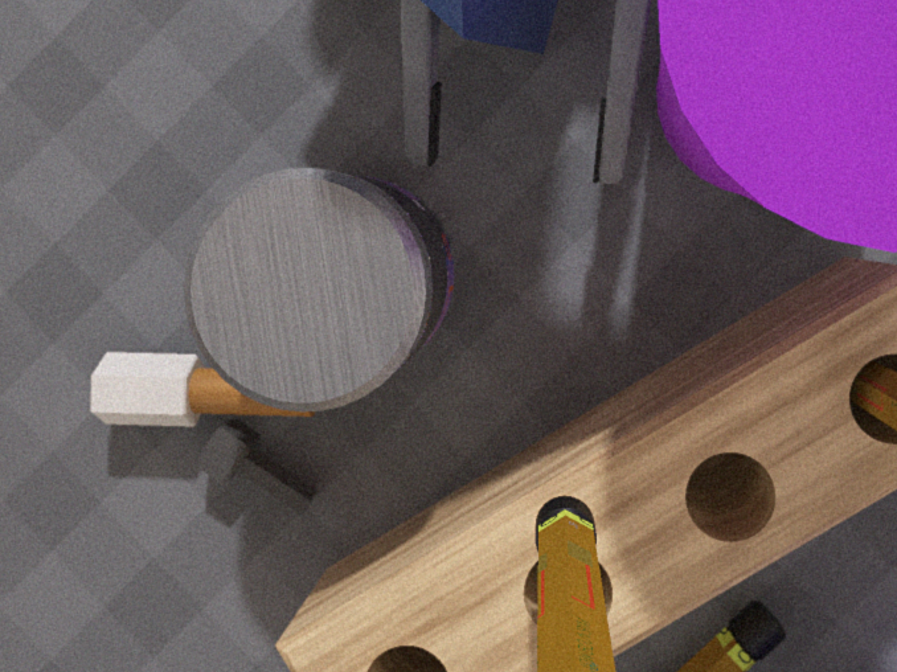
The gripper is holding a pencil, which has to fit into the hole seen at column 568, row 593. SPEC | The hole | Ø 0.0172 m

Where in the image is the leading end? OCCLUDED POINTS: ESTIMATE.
(564, 523)
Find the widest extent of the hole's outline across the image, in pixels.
90
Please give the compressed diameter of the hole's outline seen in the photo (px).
88
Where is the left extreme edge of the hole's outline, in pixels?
(523, 593)
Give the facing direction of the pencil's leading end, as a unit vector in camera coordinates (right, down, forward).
[0.01, 0.00, 1.00]
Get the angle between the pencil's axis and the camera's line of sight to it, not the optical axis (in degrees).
17
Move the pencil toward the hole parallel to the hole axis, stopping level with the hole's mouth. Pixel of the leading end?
(565, 504)
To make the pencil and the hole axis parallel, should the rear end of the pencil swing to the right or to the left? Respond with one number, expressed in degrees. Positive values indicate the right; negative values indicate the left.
-1
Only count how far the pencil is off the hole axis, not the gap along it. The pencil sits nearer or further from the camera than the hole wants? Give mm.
Nearer, 17.3 mm.
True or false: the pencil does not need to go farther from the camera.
False
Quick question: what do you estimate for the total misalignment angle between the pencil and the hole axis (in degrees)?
1
